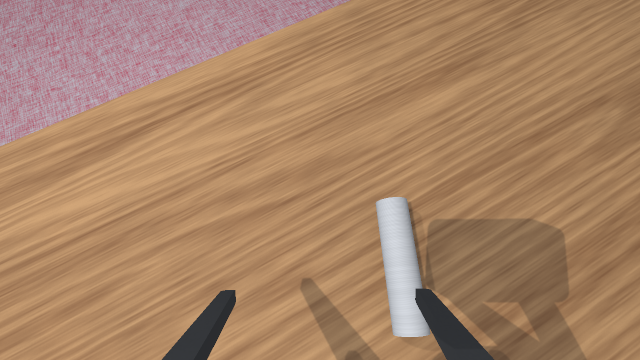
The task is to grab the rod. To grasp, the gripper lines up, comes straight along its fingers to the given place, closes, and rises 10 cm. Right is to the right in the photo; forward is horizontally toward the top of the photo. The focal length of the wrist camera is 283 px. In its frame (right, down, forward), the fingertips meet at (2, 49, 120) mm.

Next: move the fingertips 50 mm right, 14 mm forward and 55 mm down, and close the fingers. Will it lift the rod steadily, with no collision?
Yes.
